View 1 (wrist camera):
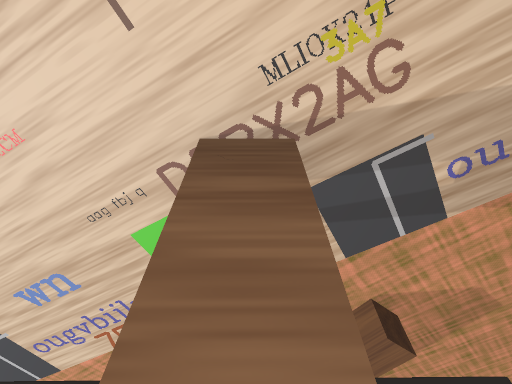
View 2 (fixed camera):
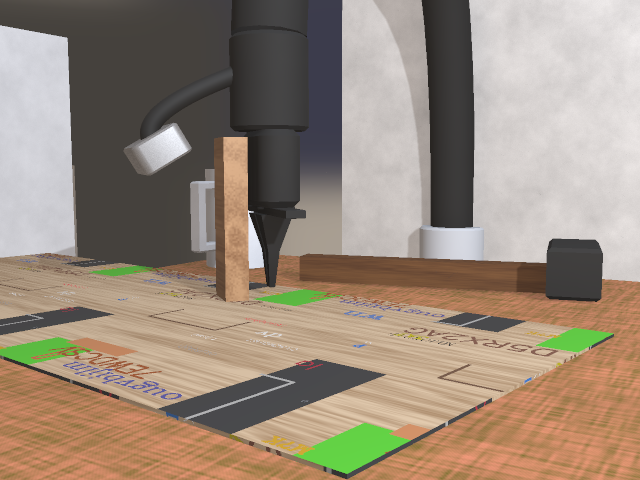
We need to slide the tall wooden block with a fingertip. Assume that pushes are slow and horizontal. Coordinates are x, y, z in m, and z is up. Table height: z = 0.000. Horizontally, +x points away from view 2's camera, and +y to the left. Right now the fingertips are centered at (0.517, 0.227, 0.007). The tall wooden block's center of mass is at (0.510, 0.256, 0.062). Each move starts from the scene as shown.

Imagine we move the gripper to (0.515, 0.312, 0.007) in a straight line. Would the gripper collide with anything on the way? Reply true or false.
true

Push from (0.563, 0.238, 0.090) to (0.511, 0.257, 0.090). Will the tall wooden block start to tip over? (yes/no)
yes
